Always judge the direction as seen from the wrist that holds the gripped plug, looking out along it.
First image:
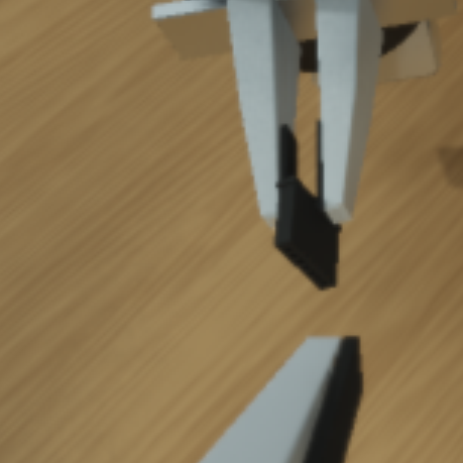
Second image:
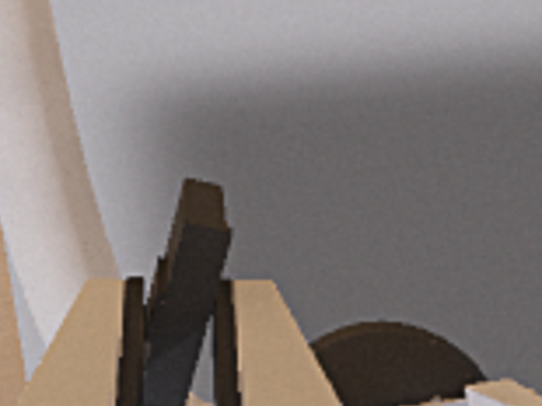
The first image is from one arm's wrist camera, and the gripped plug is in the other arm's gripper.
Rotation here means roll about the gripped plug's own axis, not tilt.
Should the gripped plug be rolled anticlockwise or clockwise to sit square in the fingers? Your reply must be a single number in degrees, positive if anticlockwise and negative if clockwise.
13
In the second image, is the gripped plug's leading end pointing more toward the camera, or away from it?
Away
